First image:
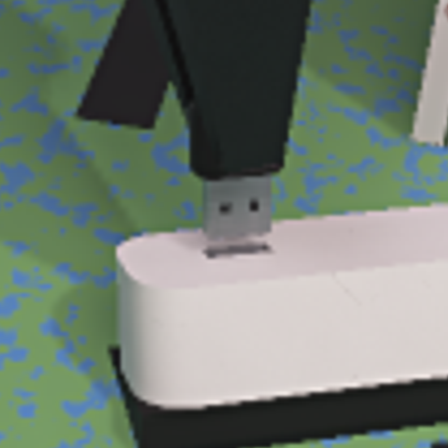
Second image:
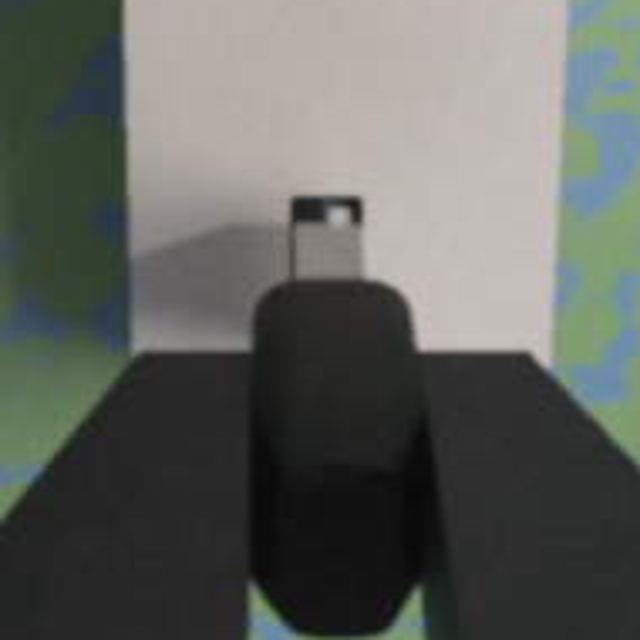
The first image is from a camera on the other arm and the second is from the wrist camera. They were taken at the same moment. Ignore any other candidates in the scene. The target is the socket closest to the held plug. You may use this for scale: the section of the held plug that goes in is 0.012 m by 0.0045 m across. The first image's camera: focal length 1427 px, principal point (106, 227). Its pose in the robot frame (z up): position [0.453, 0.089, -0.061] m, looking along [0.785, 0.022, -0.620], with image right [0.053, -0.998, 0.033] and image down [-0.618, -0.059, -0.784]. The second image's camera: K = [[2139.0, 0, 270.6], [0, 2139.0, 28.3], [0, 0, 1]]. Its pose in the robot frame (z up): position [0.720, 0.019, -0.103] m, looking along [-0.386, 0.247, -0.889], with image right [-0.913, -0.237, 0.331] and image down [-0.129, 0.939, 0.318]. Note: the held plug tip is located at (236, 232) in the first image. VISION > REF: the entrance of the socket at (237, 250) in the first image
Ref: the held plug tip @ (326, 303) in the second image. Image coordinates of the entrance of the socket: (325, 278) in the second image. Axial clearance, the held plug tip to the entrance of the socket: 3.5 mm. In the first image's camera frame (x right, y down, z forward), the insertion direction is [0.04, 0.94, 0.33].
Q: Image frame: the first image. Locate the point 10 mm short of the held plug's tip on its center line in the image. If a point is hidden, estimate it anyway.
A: (236, 180)

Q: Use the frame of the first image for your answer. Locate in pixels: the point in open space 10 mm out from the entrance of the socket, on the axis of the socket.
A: (237, 199)

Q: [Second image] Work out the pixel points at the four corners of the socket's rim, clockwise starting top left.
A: (289, 194), (363, 194), (360, 358), (289, 358)

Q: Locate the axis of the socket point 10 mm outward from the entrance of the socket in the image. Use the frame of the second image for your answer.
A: (329, 347)

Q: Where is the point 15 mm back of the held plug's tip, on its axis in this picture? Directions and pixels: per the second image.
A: (333, 417)

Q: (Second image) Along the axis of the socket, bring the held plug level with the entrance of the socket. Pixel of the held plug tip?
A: (325, 280)

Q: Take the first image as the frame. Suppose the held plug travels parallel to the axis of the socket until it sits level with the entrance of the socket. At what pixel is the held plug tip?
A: (236, 250)
